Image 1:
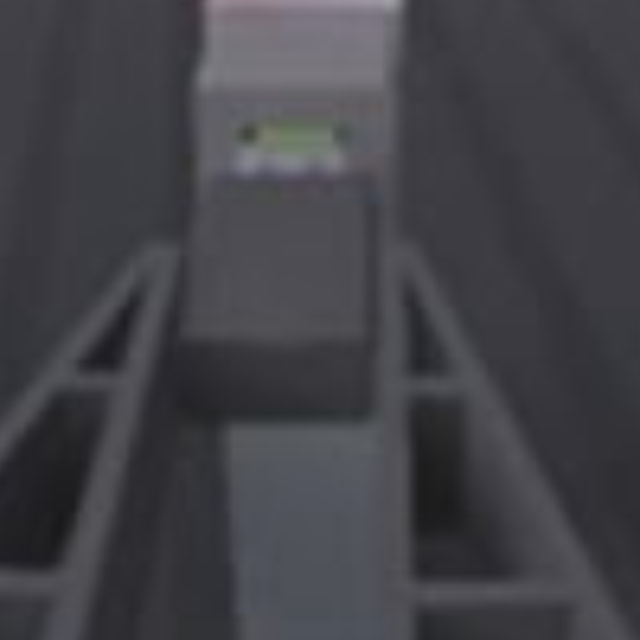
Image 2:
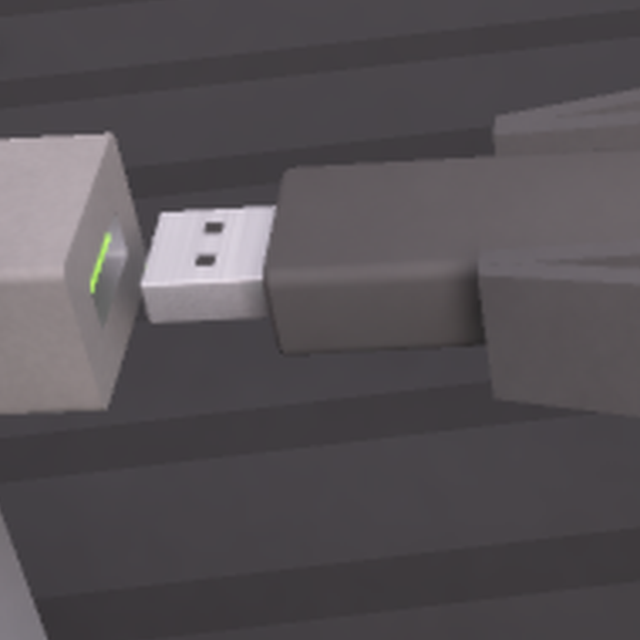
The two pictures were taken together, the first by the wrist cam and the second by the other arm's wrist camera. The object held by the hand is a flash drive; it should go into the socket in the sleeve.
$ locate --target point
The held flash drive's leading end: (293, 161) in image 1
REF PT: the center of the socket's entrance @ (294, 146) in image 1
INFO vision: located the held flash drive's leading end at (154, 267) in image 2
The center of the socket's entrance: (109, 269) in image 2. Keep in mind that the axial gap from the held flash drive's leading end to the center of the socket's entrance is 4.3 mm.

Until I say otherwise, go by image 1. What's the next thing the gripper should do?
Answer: It's lined up and straight, so push it straight in.

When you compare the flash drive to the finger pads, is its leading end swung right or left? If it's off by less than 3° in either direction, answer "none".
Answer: none
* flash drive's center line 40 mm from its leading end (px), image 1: (278, 340)
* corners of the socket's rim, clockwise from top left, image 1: (242, 127), (346, 127), (347, 165), (243, 165)
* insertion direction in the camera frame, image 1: [-0.01, -0.33, 0.95]
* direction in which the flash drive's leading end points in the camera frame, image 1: [-0.02, -0.33, 0.94]
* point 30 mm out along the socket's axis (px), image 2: (426, 254)
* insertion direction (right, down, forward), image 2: [-1.00, 0.04, 0.06]
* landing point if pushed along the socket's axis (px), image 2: (109, 269)
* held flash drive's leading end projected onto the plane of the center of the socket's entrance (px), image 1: (295, 146)

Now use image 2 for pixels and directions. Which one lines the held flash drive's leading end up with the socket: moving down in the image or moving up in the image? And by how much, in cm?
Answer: 0.00 cm

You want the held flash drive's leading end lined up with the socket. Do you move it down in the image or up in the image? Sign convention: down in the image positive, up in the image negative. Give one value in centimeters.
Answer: 0.00
